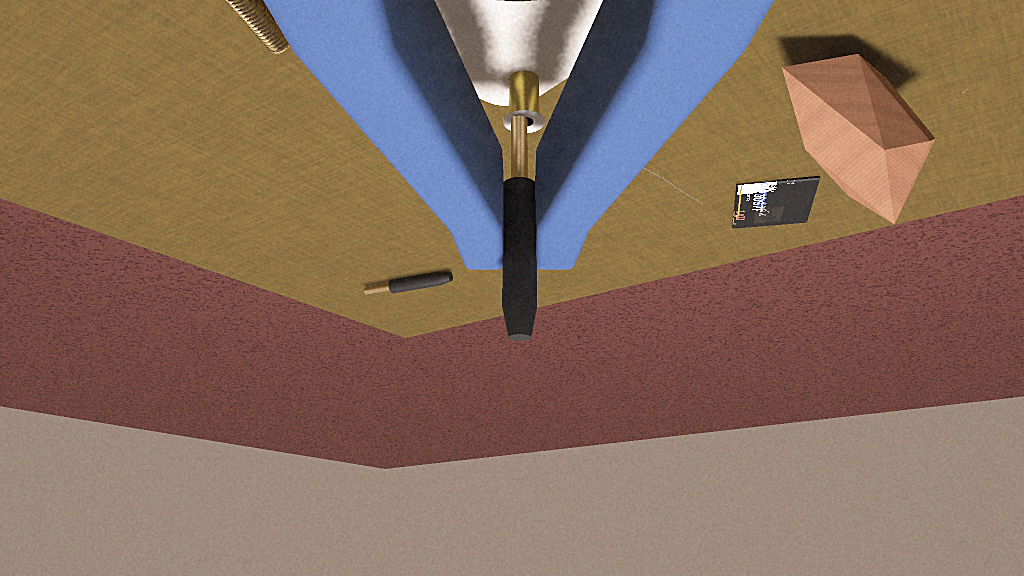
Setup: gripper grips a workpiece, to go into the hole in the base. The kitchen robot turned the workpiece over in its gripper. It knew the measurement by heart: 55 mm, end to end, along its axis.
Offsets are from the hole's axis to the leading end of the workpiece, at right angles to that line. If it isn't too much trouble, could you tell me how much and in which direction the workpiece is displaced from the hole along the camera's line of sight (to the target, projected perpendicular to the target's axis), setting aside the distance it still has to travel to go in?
2.1 mm toward the camera

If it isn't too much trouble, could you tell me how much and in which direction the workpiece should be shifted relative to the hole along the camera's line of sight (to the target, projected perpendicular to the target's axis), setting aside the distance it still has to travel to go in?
2.1 mm away from the camera

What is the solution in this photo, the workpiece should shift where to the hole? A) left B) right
B

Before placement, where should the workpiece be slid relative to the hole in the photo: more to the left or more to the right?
It should be slid more to the right.

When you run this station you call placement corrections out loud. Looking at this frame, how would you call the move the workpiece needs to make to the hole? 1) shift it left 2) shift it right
2
